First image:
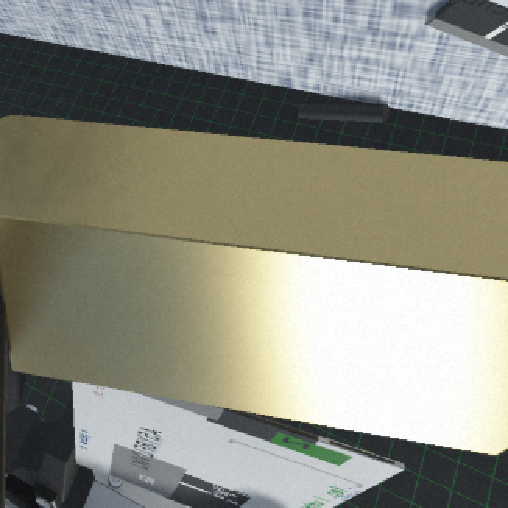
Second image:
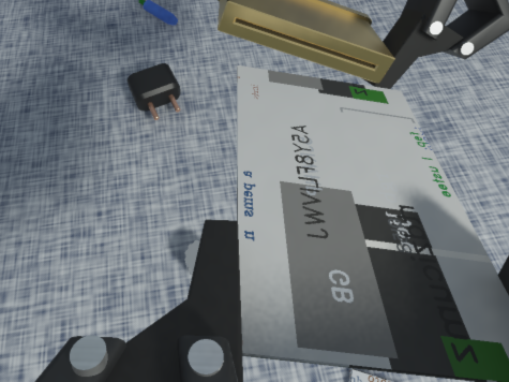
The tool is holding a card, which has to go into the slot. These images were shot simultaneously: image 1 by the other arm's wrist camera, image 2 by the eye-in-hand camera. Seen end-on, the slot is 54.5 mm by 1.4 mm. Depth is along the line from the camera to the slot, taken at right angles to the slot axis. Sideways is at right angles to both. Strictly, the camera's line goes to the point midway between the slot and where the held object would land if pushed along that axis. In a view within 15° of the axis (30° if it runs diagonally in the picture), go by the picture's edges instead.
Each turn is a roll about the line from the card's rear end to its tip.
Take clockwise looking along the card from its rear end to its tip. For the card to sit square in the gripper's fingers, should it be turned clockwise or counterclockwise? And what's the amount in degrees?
8 deg counterclockwise
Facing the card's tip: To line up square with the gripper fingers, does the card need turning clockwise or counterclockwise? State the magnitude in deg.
8 deg clockwise
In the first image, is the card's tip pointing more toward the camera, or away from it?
toward
